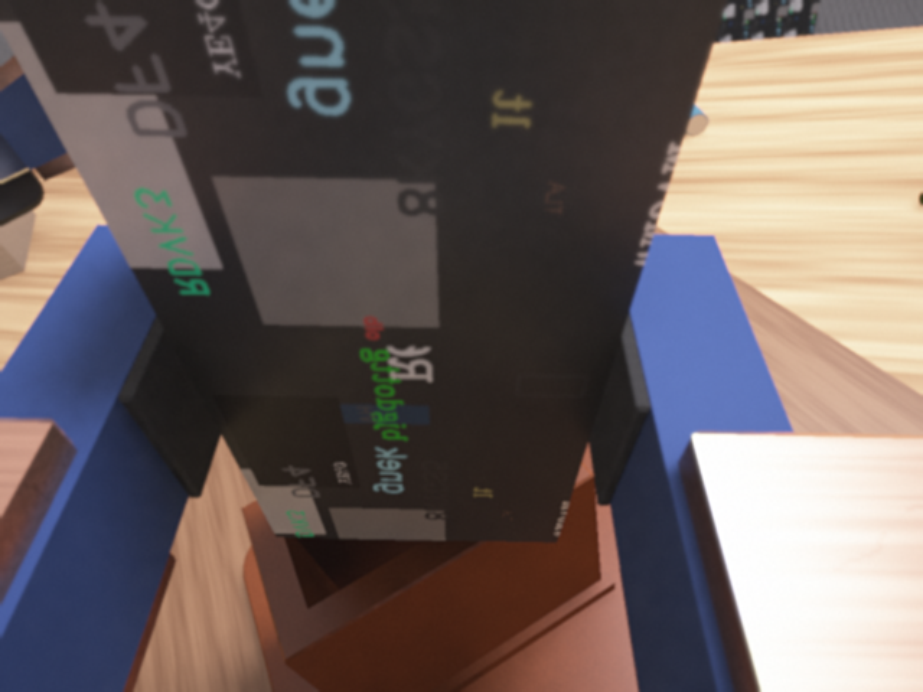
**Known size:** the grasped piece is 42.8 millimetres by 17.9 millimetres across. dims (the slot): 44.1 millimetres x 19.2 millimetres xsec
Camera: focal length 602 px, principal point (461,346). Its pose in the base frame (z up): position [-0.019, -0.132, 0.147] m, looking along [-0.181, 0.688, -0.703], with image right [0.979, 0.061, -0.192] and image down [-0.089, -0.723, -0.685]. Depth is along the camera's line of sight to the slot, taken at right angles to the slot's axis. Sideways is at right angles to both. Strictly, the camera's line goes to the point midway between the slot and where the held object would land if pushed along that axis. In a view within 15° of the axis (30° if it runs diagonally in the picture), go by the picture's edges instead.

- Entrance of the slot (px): (409,491)
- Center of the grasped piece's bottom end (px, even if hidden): (420,488)
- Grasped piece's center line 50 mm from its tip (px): (398,253)
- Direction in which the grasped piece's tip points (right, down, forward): [-0.01, 0.65, 0.76]
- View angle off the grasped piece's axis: 28°
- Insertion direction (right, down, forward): [0.19, 0.68, 0.70]
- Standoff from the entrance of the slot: 5 mm
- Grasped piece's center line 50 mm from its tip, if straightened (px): (305,242)
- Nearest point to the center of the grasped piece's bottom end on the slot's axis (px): (402,477)
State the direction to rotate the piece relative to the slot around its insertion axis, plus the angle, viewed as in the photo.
counterclockwise, 29°
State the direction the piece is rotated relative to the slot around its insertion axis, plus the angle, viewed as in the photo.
clockwise, 29°
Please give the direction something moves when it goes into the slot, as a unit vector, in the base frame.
[0.00, 0.00, -1.00]
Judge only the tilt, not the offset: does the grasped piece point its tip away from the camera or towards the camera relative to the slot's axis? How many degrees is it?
Away, 8°
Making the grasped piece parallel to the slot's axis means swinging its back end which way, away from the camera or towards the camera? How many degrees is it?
Away, 8°
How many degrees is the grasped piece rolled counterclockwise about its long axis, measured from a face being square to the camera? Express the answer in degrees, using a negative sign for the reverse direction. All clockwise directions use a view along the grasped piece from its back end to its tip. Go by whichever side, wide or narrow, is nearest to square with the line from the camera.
-8
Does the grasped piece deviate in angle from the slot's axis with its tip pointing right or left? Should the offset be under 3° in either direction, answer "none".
Left
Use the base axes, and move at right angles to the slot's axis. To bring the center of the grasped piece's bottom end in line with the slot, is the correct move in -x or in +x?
-x
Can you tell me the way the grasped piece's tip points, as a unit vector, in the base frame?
[-0.20, 0.05, -0.98]
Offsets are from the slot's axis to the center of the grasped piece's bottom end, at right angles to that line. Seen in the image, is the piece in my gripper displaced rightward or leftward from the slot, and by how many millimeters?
Rightward, 2 mm
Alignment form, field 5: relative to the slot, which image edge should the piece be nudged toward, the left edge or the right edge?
Left edge
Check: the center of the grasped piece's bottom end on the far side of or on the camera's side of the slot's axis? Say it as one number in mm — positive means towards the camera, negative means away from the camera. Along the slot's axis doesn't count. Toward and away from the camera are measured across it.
4
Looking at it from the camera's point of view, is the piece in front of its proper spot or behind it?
front
